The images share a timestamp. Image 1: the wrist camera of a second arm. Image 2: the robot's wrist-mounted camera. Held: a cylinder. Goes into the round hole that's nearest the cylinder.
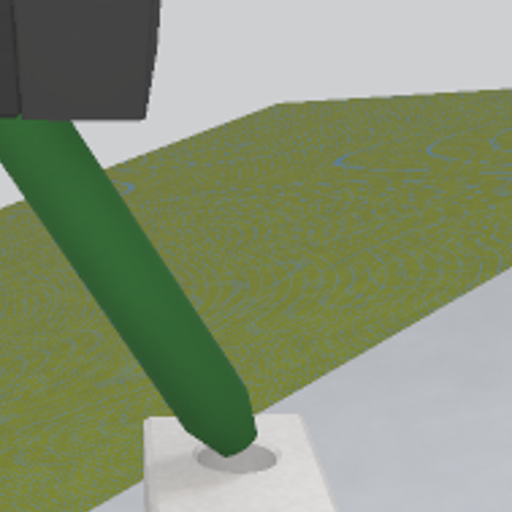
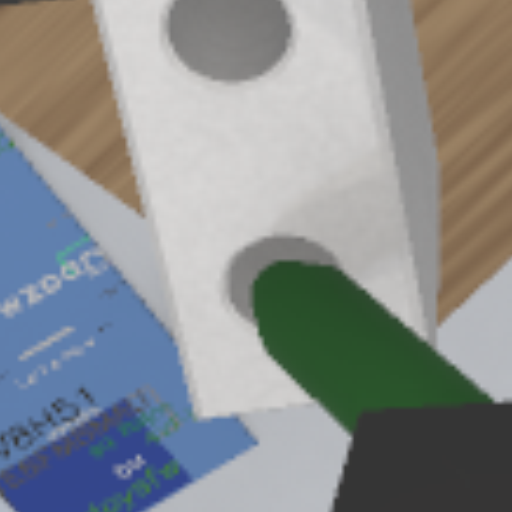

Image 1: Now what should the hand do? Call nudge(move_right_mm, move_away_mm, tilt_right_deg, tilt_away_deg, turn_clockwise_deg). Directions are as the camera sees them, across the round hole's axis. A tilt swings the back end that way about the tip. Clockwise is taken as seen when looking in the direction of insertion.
nudge(-0.1, 1.3, 32, 6, 0)
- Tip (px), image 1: (238, 442)
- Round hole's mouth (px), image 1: (237, 454)
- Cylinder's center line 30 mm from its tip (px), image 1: (55, 171)
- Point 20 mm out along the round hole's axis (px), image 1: (241, 245)
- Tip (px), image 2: (278, 289)
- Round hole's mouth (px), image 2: (284, 289)
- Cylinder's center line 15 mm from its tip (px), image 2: (397, 396)
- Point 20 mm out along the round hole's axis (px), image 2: (258, 502)
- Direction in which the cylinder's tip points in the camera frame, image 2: [-0.59, -0.28, 0.76]
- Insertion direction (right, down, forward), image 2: [-0.07, -0.43, 0.90]
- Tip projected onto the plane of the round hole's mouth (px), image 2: (281, 272)
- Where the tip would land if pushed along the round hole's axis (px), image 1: (238, 459)
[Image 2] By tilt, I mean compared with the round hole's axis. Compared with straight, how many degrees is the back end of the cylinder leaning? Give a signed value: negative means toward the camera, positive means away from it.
-11.4°
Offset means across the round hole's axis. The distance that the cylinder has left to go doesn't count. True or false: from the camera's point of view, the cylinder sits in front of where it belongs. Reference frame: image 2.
True
